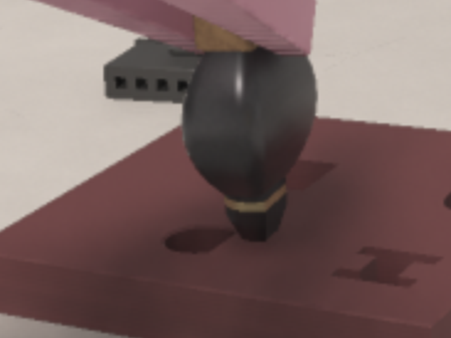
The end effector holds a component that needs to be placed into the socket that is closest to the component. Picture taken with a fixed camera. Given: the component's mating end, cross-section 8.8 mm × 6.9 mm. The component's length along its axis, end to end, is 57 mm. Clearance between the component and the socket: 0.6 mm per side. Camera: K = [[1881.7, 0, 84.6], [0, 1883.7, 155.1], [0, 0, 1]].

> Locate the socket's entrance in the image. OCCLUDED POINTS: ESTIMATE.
(201, 238)
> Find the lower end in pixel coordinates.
(261, 234)
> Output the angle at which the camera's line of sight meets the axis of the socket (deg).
68.9
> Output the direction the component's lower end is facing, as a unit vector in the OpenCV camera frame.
[0.11, 0.95, 0.30]
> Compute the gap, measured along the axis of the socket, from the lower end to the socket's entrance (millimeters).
2.0
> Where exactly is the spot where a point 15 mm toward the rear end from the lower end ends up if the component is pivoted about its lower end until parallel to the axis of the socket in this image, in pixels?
(255, 126)
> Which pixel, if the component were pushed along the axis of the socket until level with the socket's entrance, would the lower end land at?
(262, 248)
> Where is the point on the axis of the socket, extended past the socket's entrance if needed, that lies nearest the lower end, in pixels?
(200, 224)
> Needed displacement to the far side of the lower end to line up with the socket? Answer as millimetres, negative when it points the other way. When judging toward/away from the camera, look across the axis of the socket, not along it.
+4.9
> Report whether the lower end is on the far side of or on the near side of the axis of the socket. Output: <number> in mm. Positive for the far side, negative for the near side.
-4.9
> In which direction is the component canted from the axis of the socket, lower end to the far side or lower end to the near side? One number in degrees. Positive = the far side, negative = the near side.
-0.5
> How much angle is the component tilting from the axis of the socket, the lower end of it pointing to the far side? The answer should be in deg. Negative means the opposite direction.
-0.5
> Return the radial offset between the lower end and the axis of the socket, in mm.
9.4
